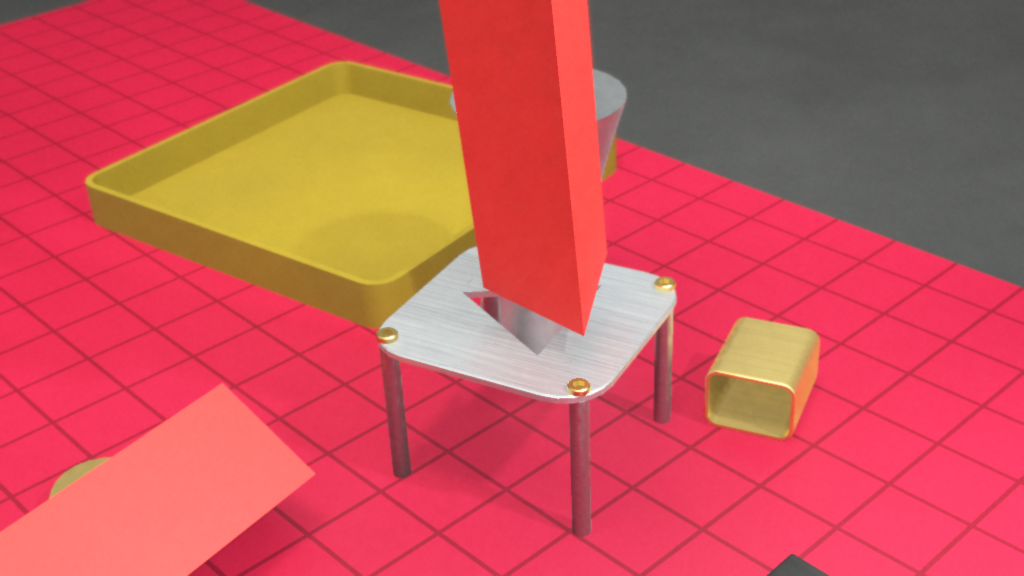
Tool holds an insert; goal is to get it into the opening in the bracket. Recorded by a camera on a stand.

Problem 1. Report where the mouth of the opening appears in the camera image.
(533, 309)
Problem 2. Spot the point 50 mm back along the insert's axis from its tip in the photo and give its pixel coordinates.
(539, 124)
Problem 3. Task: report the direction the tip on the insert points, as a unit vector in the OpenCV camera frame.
[0.11, 0.79, 0.60]
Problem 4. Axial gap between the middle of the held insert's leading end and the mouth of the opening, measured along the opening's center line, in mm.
8.4 mm
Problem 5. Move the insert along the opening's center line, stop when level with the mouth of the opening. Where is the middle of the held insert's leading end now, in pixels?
(558, 318)
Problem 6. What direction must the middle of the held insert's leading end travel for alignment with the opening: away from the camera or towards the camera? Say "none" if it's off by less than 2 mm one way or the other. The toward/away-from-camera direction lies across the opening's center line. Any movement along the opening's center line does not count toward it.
away
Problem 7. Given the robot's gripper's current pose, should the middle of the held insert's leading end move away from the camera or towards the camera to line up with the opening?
away
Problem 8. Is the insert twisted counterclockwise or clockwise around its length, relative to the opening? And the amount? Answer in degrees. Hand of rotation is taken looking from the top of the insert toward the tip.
counterclockwise, 15°
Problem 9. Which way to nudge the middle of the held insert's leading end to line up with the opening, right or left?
left
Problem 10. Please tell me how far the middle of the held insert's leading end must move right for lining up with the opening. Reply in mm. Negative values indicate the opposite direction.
-6.5
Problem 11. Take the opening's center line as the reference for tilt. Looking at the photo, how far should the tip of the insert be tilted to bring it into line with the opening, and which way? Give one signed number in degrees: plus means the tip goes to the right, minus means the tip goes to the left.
-4°
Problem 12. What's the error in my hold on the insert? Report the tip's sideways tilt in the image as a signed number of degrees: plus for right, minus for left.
4°
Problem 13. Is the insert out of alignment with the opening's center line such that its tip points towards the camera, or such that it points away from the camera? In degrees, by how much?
away, 7°
